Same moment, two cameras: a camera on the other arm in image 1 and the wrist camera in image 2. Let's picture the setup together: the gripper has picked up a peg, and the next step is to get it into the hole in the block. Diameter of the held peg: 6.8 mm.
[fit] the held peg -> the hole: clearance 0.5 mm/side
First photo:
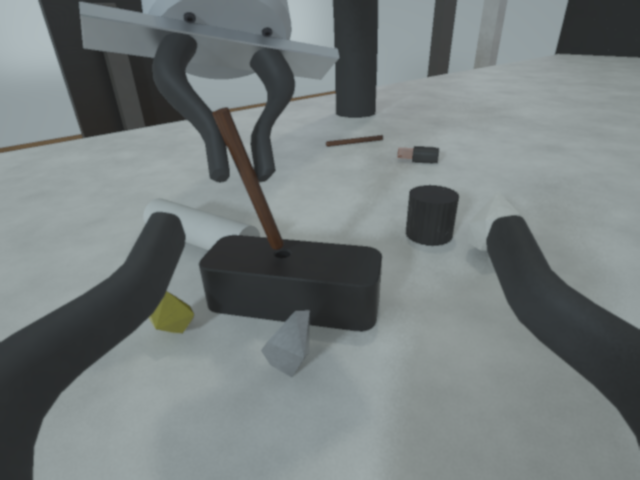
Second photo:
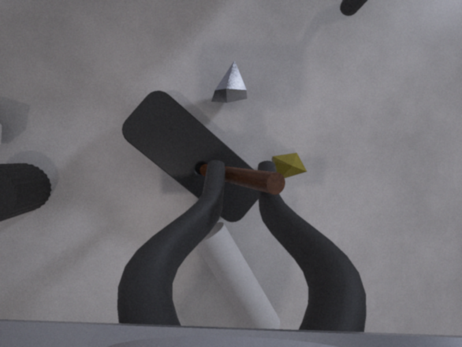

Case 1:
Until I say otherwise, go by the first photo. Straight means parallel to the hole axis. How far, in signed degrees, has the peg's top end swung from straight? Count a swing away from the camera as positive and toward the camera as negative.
-6°

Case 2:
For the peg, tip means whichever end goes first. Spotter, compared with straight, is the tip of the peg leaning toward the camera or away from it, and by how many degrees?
Away from the camera, 6°

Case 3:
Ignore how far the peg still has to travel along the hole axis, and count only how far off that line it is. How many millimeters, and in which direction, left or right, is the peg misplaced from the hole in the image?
2 mm, left

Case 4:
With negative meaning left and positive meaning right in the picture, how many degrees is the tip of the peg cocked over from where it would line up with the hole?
15°
